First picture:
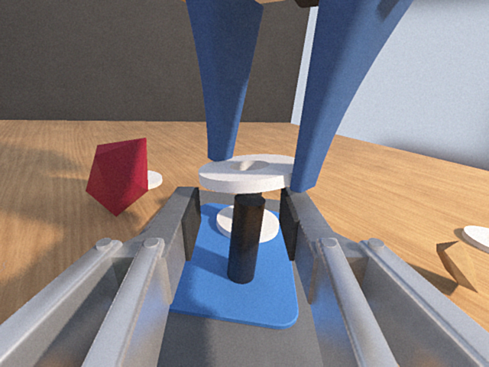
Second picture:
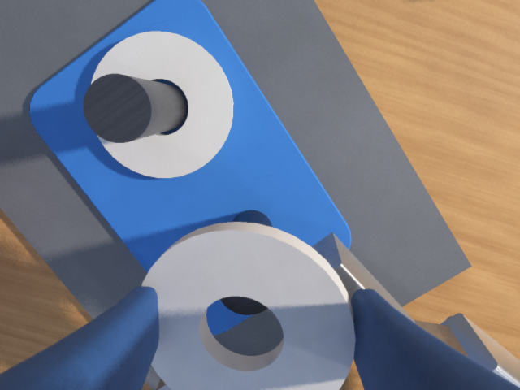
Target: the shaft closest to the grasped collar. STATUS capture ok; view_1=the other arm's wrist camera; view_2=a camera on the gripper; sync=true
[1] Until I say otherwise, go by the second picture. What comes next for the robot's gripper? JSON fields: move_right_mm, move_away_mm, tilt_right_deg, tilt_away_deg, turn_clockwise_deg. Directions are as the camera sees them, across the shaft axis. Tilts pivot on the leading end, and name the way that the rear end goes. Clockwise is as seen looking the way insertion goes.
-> {"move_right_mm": -0.1, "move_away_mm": -2.4, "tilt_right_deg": 10, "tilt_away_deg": -5, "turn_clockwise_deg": 0}
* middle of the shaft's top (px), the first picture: (249, 198)
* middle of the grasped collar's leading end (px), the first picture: (250, 175)
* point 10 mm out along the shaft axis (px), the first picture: (252, 182)
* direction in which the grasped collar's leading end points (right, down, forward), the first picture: [0.08, 0.95, 0.31]
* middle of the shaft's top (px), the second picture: (247, 287)
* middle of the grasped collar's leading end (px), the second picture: (245, 320)
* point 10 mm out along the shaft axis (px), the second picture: (246, 304)
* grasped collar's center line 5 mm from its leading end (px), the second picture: (241, 333)
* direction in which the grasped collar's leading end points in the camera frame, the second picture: [0.18, -0.28, 0.94]
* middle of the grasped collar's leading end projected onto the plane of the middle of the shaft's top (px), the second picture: (247, 294)
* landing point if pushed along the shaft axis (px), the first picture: (247, 200)
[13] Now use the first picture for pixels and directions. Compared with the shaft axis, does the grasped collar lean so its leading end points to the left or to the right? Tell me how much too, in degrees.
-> 10.6° right
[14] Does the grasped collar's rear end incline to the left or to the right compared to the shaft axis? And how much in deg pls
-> 10.6° left
